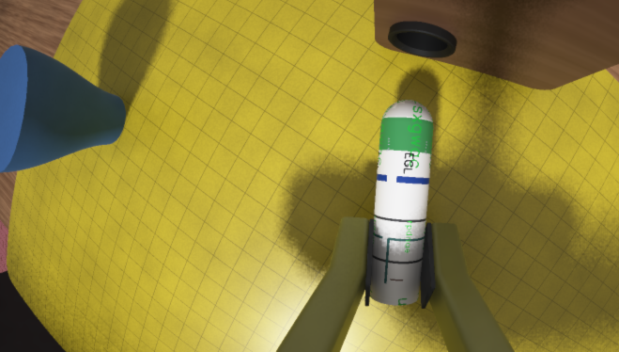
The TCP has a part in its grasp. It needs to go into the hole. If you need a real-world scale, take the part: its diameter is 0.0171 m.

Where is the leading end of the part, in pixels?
(409, 100)

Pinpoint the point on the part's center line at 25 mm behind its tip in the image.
(403, 176)

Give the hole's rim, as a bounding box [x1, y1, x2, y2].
[396, 34, 446, 55]

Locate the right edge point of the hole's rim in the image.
(446, 51)

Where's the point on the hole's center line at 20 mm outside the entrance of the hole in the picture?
(409, 100)

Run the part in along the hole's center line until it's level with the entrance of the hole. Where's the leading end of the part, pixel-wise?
(421, 45)

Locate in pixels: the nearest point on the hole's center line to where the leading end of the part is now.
(409, 100)

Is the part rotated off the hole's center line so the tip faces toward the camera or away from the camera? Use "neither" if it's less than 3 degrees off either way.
neither

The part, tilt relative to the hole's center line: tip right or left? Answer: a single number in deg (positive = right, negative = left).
-8

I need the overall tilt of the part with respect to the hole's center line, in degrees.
8
